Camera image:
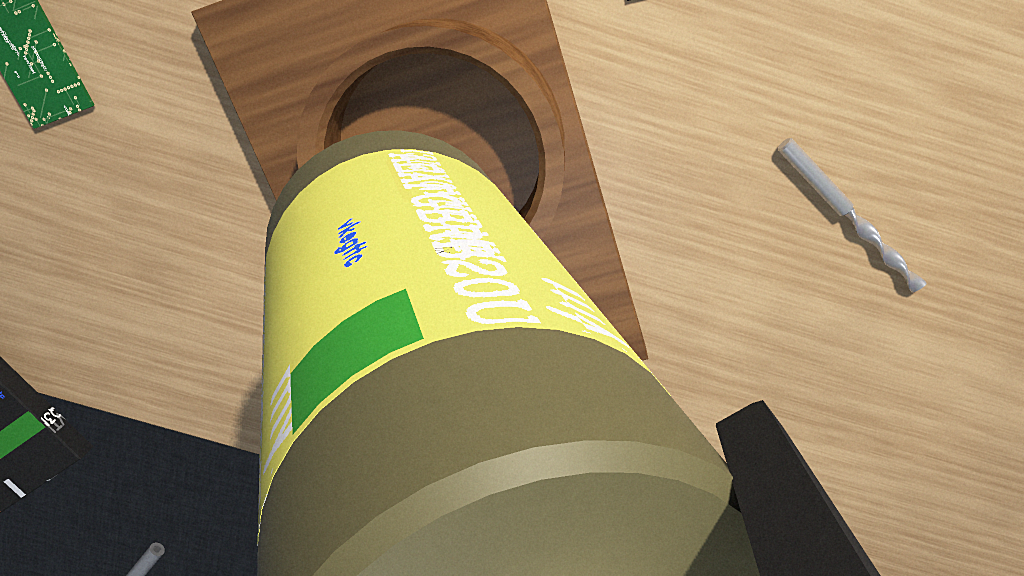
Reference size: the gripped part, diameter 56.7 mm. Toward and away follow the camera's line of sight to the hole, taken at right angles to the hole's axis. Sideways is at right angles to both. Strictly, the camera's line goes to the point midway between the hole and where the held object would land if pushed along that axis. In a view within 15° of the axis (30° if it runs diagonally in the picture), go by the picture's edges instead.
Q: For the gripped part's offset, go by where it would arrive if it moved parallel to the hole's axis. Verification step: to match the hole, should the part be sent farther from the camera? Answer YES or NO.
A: NO
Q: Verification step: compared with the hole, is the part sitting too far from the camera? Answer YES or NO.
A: YES
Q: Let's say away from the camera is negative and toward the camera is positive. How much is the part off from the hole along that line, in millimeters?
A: -4.9 mm
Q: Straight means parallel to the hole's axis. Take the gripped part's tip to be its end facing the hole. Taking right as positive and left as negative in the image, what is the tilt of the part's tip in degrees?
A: -17°
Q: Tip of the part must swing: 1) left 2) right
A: 2
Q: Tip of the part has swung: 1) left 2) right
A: 1
